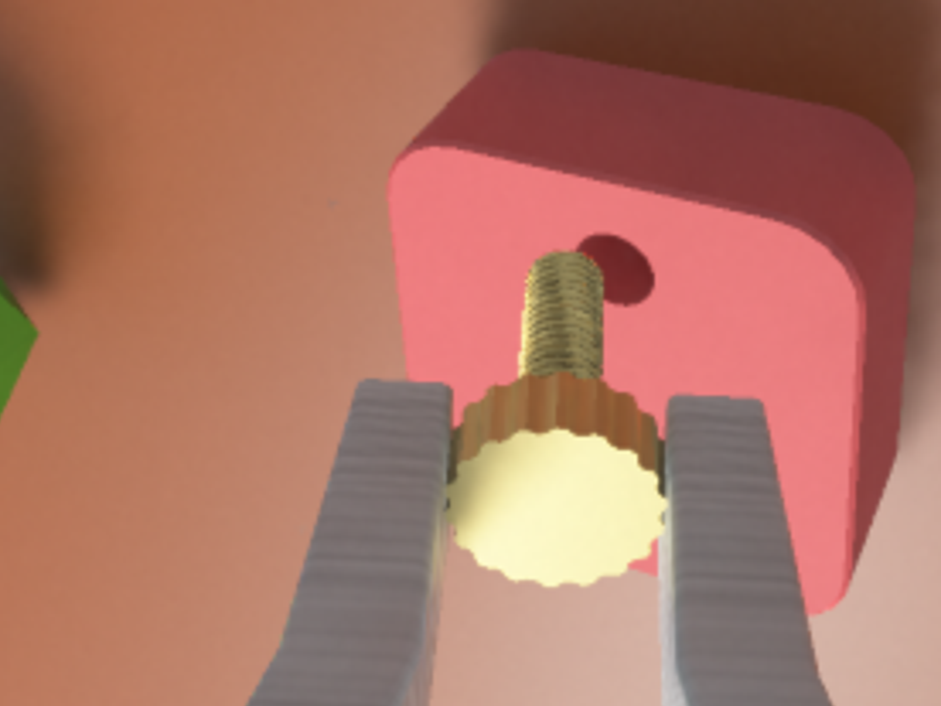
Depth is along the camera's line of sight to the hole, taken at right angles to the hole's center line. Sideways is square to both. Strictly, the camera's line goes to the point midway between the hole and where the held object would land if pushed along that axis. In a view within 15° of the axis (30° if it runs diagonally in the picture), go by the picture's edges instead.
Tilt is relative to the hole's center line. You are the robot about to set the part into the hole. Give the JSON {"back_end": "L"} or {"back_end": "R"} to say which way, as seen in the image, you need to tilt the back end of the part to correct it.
{"back_end": "L"}
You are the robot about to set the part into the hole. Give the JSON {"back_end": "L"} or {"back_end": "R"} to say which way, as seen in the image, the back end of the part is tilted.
{"back_end": "R"}
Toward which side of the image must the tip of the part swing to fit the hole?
Right
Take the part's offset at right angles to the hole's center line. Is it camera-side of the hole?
Yes.
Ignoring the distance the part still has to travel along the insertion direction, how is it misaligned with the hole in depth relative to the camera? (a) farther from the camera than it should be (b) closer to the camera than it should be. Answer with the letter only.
b
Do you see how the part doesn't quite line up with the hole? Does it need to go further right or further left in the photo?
It needs to go further right.
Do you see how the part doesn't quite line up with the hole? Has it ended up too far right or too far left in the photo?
It's ended up too far left.
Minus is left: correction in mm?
3.7 mm
